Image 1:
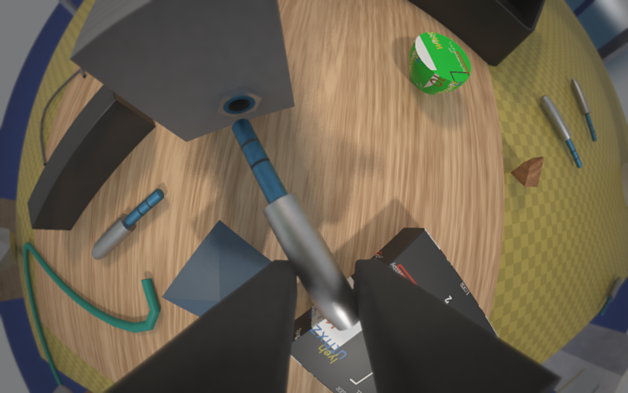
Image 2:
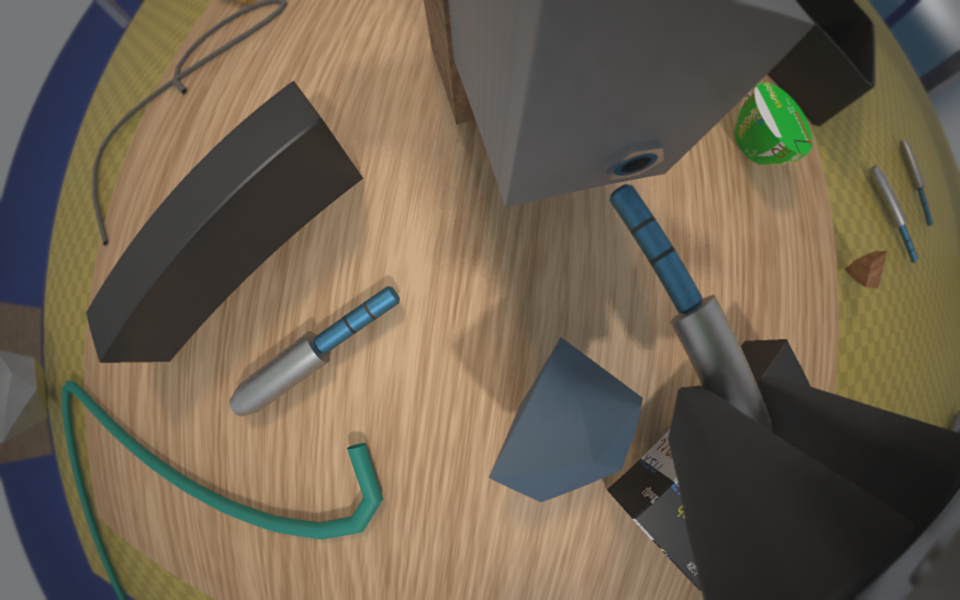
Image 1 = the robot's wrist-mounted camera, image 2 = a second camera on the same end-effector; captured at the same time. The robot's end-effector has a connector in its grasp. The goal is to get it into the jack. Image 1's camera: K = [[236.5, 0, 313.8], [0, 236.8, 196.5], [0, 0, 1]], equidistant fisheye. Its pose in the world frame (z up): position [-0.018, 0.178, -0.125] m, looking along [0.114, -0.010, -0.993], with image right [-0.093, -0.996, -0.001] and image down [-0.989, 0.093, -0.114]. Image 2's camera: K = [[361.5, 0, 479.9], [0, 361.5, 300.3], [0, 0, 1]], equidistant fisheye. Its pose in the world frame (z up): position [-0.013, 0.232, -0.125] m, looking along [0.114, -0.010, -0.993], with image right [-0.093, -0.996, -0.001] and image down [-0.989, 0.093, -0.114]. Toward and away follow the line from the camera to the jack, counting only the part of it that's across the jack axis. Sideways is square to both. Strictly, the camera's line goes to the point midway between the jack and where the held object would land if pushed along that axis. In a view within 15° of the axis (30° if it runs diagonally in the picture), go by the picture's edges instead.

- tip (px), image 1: (239, 123)
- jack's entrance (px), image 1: (239, 105)
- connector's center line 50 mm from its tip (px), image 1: (314, 264)
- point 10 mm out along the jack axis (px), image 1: (244, 133)
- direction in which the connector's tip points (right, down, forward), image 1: [-0.49, -0.86, 0.16]
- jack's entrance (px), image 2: (635, 164)
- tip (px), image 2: (618, 189)
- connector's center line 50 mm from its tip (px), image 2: (730, 387)
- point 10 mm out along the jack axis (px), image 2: (654, 209)
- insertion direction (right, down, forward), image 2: [-0.27, -0.96, 0.11]
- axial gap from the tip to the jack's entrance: 2 mm
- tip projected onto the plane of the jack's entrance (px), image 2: (614, 180)
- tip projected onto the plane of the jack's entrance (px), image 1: (238, 117)
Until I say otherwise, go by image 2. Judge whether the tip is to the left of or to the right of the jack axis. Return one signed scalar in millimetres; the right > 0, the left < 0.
-6
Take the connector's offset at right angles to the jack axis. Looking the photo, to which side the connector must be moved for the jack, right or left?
Right
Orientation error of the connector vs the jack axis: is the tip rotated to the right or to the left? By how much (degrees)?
left, 14°
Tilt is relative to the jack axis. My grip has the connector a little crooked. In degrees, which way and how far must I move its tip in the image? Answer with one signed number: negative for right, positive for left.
-14°
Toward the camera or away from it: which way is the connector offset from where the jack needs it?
Away
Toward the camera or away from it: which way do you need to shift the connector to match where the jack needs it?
Toward
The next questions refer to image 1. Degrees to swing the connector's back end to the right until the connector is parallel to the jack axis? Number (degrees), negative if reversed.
-13
